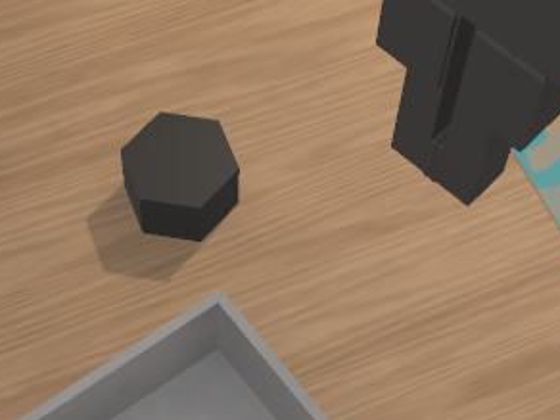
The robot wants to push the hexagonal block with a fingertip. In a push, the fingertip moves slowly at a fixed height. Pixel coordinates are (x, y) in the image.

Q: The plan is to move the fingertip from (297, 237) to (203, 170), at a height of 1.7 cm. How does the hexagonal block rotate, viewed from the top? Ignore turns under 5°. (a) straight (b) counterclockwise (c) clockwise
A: b
